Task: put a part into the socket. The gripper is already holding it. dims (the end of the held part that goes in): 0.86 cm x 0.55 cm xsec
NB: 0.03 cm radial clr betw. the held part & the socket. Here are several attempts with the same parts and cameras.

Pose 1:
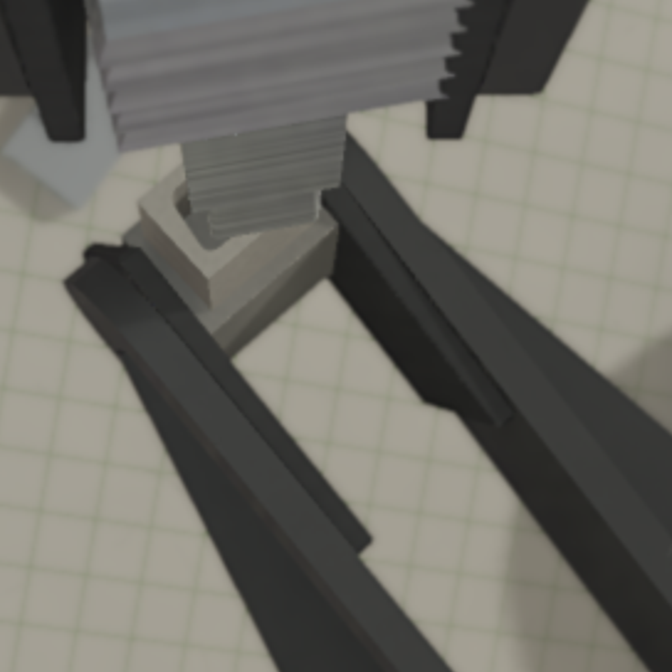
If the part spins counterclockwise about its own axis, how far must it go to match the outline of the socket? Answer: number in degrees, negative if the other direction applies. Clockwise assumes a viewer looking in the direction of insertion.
31
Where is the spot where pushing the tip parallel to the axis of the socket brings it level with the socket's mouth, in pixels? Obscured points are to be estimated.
[259, 222]

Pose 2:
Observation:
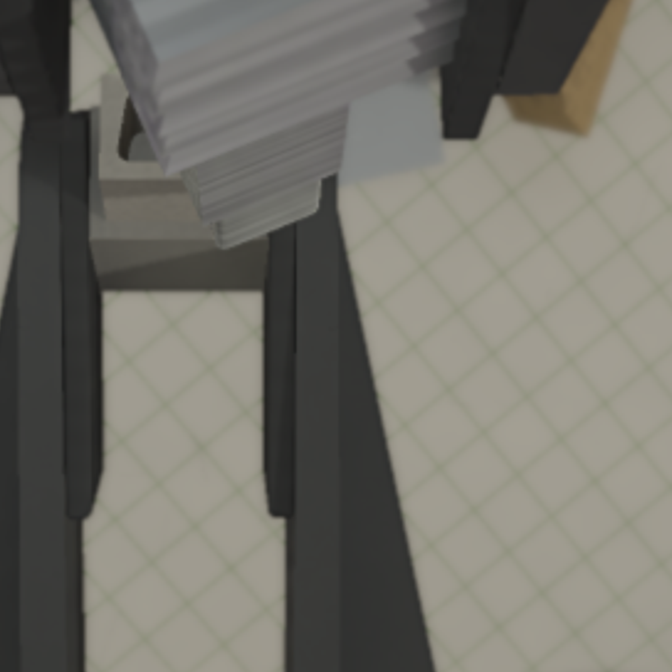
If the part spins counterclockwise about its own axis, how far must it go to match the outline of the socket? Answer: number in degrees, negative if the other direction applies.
-23
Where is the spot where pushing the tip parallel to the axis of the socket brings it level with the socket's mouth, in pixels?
[256, 203]

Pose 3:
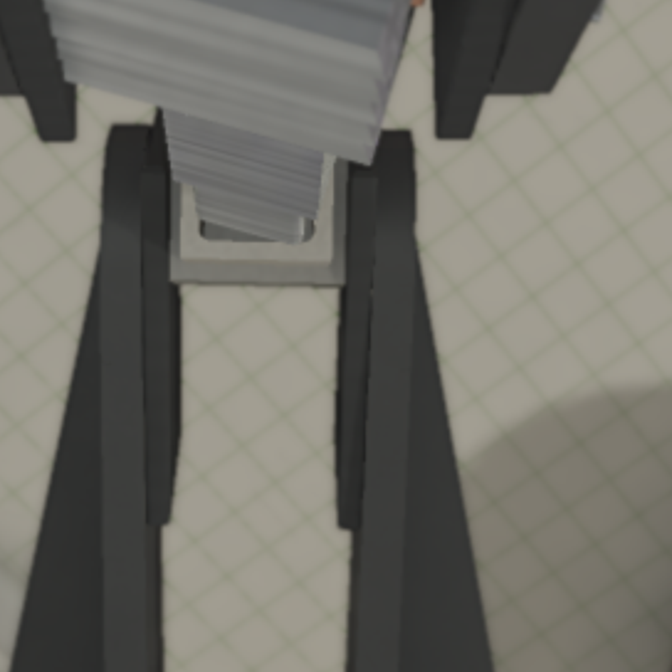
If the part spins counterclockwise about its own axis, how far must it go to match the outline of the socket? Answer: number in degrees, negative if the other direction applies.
15
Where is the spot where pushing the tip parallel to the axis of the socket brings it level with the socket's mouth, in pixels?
[257, 204]

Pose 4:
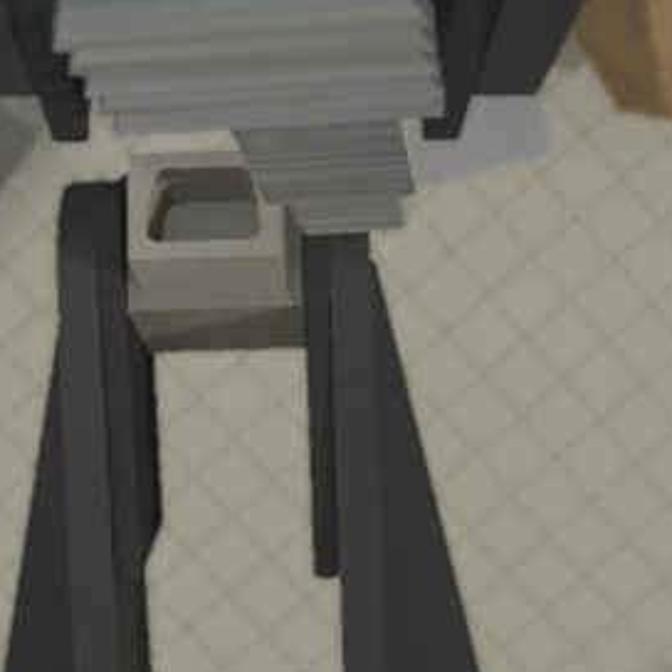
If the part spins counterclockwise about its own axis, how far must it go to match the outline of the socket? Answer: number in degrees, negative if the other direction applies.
0
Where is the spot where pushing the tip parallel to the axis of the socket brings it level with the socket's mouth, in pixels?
[355, 211]

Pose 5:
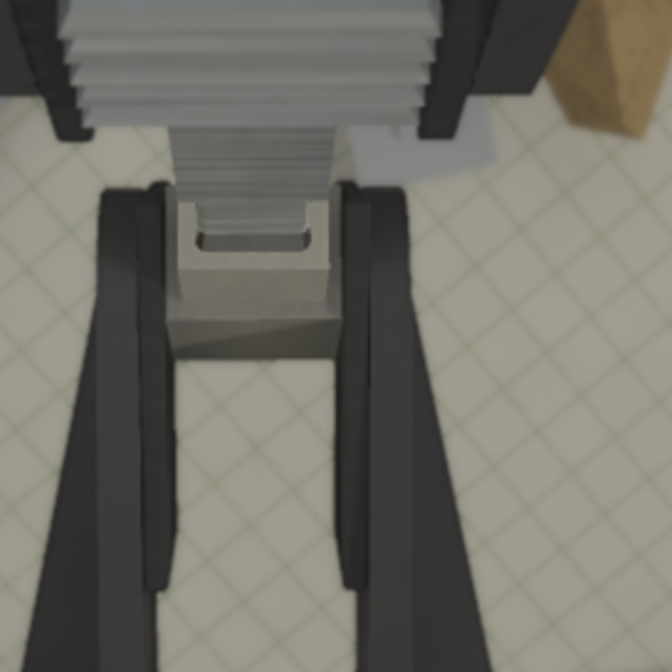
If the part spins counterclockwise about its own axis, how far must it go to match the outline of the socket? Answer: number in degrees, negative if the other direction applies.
0
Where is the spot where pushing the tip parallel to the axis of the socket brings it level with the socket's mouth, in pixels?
[253, 215]

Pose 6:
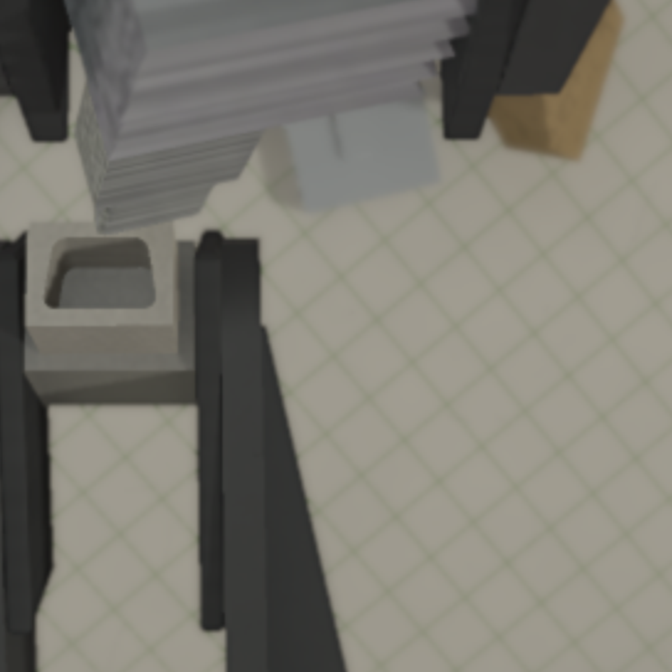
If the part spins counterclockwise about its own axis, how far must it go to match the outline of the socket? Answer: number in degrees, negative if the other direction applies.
-15
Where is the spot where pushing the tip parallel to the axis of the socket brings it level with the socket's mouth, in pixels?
[149, 230]

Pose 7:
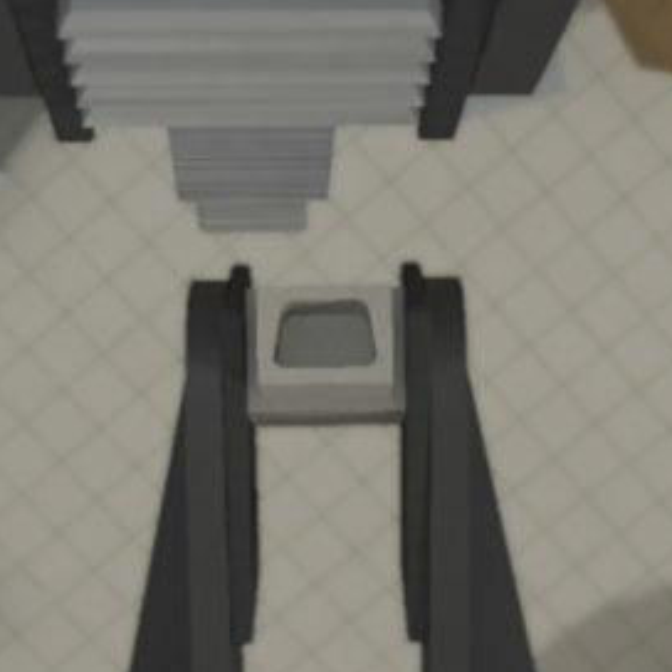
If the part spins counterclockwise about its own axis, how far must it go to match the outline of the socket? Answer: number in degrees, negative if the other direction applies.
0
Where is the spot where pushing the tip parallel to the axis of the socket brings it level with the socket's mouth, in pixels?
[264, 252]

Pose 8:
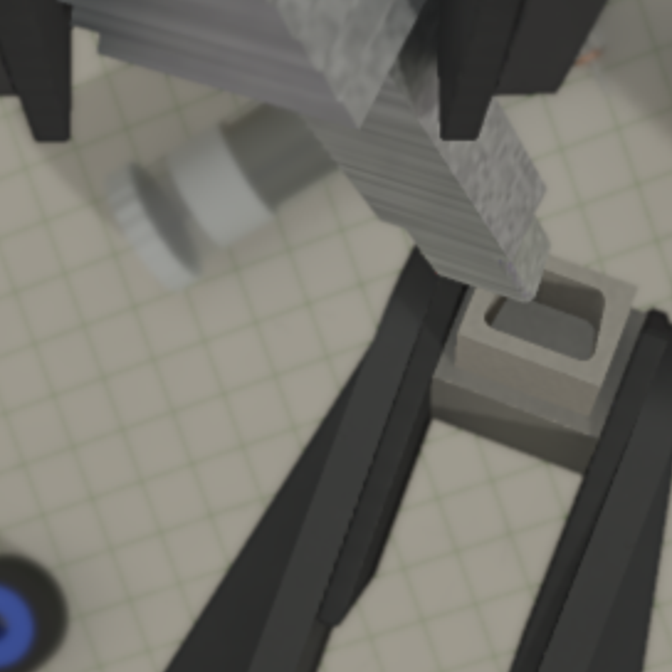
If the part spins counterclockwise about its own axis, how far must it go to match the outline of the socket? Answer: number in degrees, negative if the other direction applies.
5
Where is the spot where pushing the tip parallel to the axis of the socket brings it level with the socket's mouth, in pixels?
[493, 293]
